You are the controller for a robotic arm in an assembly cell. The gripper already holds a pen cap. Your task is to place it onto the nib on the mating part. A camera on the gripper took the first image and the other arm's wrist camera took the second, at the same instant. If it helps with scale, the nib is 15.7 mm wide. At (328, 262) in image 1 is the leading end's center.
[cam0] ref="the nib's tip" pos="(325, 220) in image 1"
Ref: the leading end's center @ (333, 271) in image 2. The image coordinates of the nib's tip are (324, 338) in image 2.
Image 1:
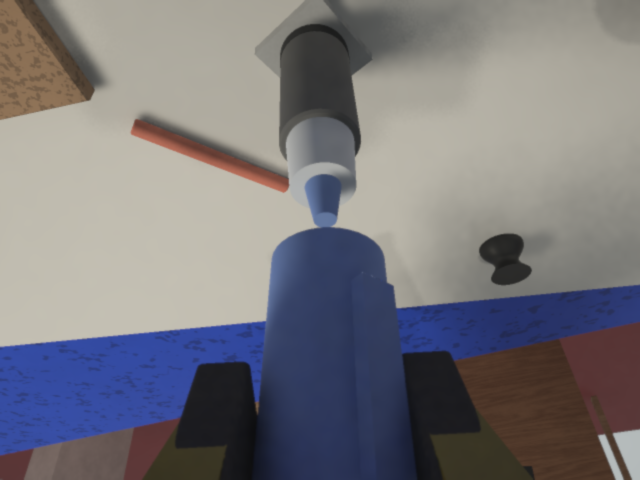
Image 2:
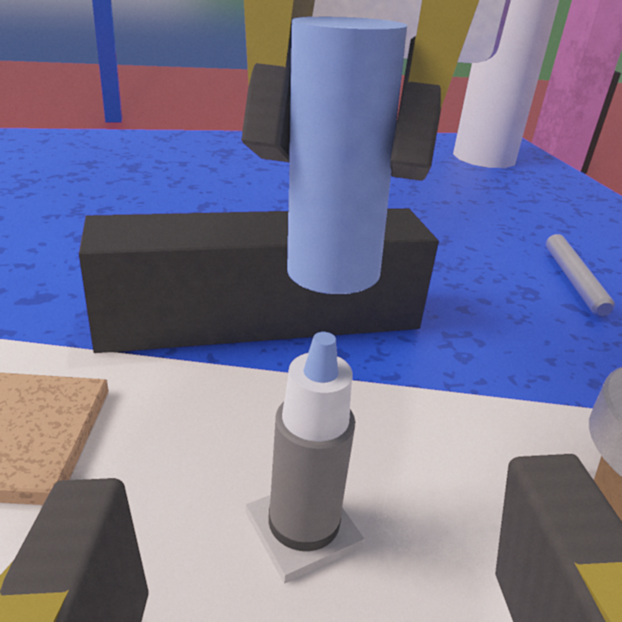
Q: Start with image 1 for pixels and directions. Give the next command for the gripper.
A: Tilt the pen cap's back end 2.6° right, pivoting on its leading end. Move the pen cap 5.0 mm to the far side. Then push it straight on.
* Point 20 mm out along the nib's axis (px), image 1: (331, 309)
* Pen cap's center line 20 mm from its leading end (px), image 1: (329, 375)
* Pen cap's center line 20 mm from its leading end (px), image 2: (339, 178)
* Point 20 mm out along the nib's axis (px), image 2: (334, 255)
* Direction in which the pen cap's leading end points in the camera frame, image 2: [-0.04, 0.85, 0.52]
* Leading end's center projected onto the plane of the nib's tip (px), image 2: (327, 325)
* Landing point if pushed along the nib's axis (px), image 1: (324, 203)
